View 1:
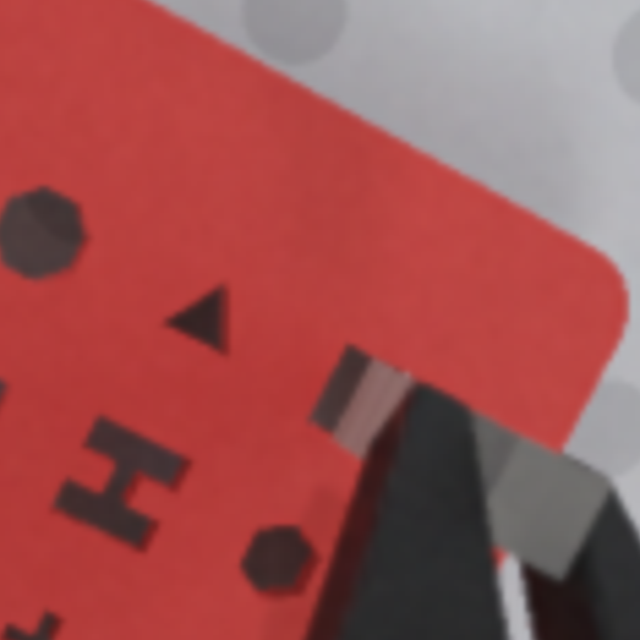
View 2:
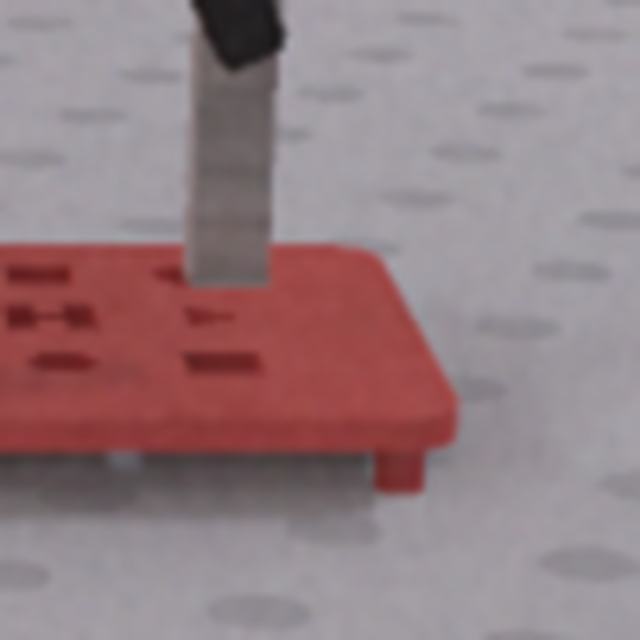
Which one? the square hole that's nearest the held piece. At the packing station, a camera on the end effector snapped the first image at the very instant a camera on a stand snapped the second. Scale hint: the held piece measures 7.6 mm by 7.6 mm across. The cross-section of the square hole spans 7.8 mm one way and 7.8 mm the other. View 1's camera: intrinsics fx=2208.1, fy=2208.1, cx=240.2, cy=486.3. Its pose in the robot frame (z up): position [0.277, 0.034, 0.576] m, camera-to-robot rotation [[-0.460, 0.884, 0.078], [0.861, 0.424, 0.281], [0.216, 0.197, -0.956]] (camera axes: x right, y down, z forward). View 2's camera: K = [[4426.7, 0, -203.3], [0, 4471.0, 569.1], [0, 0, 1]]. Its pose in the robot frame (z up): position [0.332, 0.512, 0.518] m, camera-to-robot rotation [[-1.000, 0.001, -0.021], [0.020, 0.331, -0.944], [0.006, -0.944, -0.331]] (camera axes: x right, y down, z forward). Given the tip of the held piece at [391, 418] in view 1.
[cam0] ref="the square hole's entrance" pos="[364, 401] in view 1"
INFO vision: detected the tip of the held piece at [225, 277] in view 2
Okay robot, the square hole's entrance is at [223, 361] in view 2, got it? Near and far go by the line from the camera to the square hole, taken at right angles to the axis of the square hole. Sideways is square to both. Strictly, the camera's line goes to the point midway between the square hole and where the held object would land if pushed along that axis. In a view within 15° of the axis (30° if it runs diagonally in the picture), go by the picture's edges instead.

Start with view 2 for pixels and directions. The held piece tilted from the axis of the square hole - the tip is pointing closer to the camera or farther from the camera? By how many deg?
0°
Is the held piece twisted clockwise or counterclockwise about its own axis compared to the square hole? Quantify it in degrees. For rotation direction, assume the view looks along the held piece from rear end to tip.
0°
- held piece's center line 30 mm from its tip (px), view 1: [511, 489]
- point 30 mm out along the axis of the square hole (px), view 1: [473, 466]
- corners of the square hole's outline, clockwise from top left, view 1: [347, 342], [422, 381], [381, 460], [305, 421]
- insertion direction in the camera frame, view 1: [-0.22, -0.20, 0.96]
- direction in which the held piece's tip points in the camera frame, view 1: [-0.22, -0.20, 0.96]
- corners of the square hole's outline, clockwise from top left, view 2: [179, 350], [257, 350], [267, 373], [187, 373]
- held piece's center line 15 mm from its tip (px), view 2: [231, 127]
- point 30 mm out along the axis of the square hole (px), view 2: [234, 60]
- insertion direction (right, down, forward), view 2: [-0.01, 0.94, 0.33]
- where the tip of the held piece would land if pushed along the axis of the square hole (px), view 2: [222, 361]
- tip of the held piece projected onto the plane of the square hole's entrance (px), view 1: [363, 402]
